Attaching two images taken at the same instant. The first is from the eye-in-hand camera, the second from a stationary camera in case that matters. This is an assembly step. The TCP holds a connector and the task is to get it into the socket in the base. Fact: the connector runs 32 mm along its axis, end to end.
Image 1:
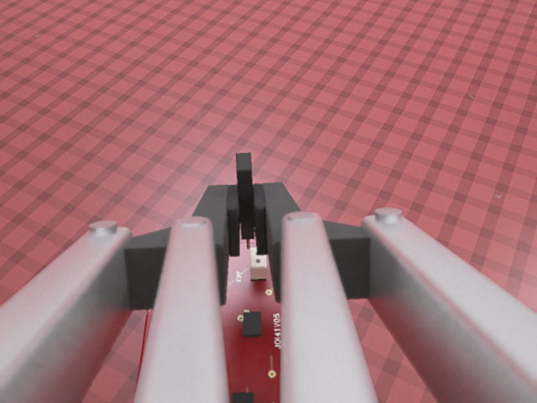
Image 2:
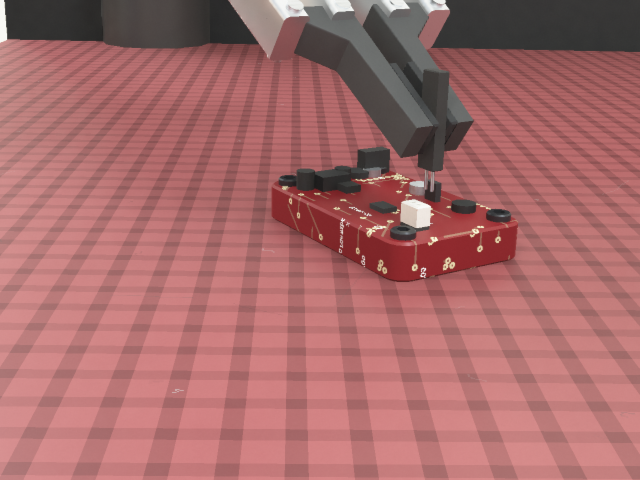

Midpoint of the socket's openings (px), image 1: (258, 257)
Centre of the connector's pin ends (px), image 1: (248, 244)
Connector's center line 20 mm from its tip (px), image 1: (245, 195)
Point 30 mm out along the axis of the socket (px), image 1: (256, 182)
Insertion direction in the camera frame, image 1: [0.01, 0.66, 0.75]
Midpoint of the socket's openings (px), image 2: (416, 203)
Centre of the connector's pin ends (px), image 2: (428, 190)
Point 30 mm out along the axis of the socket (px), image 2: (422, 90)
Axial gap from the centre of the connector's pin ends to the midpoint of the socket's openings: 3.7 mm
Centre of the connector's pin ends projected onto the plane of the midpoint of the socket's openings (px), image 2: (427, 203)
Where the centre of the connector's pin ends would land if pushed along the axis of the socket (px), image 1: (248, 251)

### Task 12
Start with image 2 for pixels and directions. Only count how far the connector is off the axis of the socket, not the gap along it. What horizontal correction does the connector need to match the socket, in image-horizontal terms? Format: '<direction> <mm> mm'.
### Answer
left 3.1 mm

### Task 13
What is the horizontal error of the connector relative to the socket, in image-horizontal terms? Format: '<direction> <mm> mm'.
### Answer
right 3.1 mm

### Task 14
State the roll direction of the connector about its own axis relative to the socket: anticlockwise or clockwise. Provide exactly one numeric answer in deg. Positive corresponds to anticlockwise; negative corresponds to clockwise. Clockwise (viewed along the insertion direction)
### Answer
+2

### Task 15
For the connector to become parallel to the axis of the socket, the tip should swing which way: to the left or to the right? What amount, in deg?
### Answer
0°

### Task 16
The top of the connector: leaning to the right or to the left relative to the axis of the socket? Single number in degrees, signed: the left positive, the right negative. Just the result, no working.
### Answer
0
